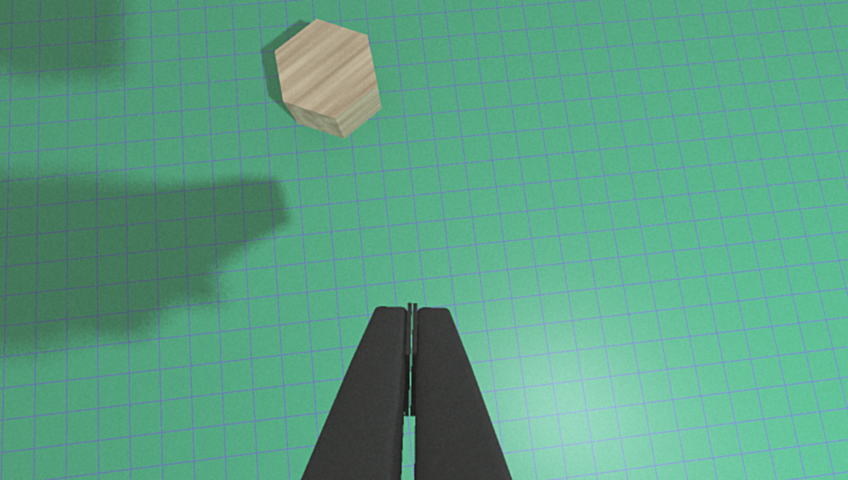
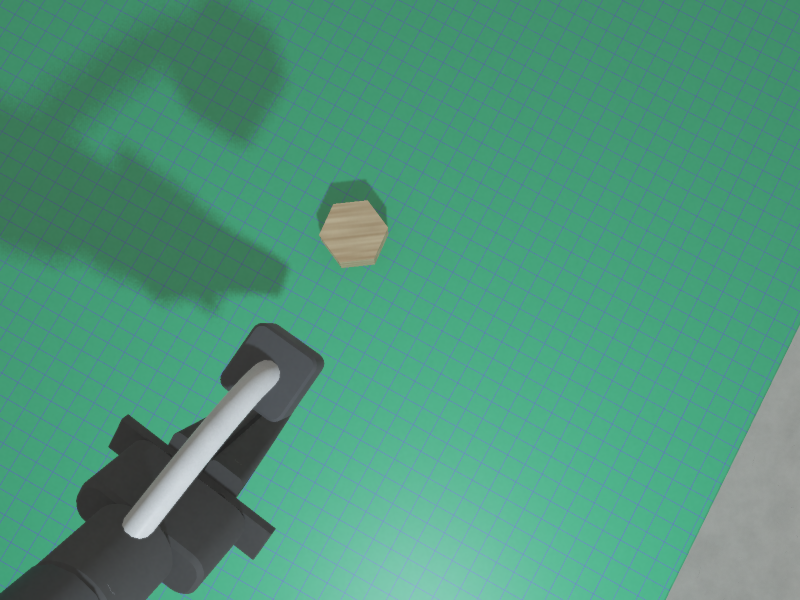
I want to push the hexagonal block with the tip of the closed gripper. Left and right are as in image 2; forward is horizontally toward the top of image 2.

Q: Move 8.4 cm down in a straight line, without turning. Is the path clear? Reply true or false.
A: true
